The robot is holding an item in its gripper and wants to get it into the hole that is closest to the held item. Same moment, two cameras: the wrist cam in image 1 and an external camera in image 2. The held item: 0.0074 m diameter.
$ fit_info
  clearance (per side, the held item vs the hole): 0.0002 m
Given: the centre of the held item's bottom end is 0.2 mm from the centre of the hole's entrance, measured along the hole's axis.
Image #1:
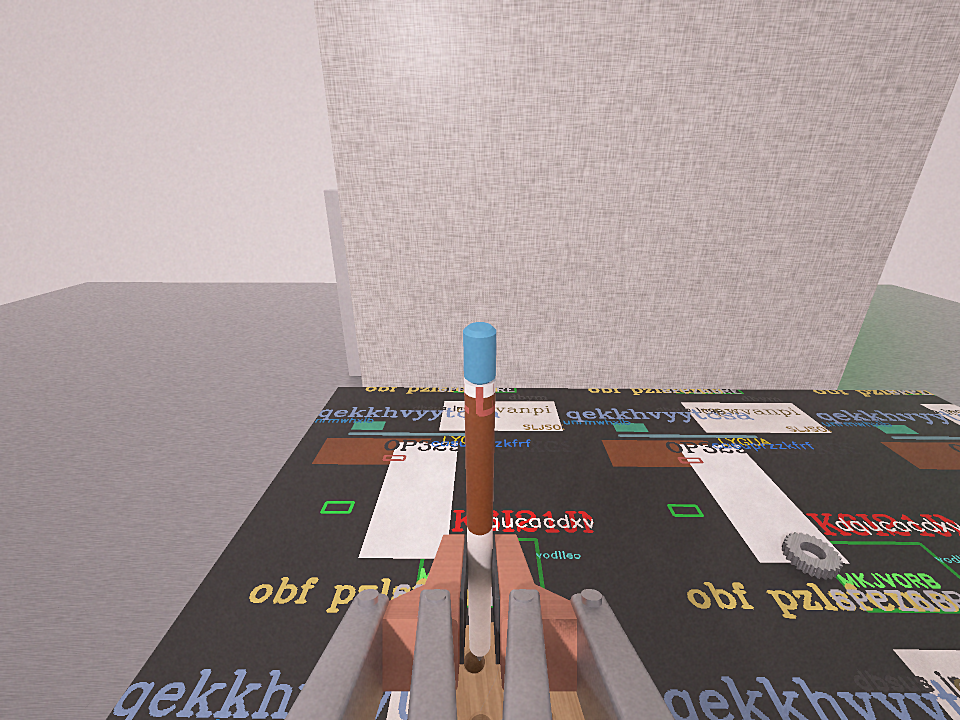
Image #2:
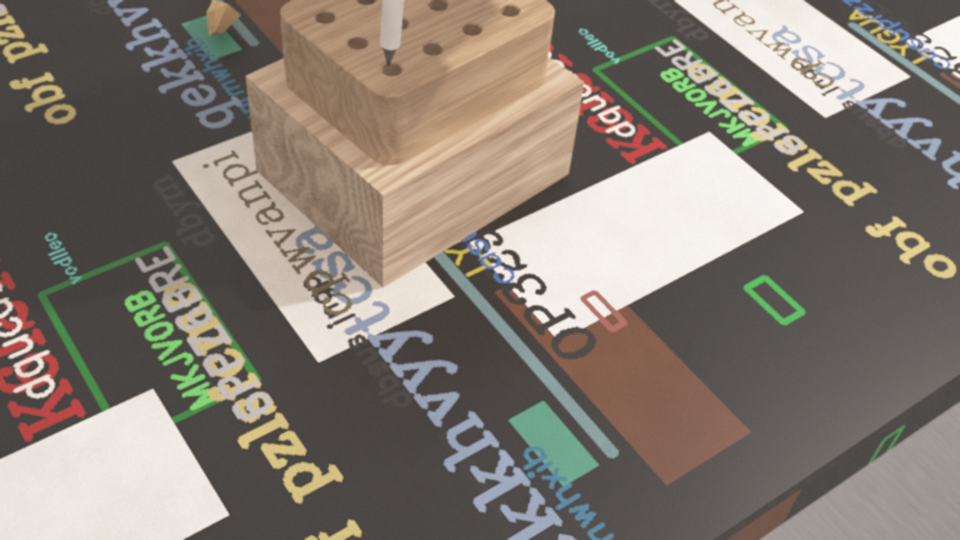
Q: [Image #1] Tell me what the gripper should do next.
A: Tilt the item's top 4 degrees further from the camera, pivoting on its bottom. Move the item 2 mm to the left. Then guide it straight in.
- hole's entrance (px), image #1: (474, 660)
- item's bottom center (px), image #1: (479, 660)
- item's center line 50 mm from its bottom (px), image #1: (479, 571)
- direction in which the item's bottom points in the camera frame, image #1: [0.00, 0.89, 0.46]
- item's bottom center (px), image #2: (388, 65)
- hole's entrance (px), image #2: (391, 68)
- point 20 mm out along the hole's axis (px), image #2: (391, 24)
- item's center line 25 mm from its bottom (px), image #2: (392, 7)
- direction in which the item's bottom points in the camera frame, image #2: [-0.12, 0.69, 0.71]
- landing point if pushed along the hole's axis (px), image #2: (388, 65)
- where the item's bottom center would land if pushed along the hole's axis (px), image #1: (479, 660)

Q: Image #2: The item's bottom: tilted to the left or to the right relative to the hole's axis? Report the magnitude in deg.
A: left, 3 degrees

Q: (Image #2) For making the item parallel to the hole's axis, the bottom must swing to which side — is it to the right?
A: yes
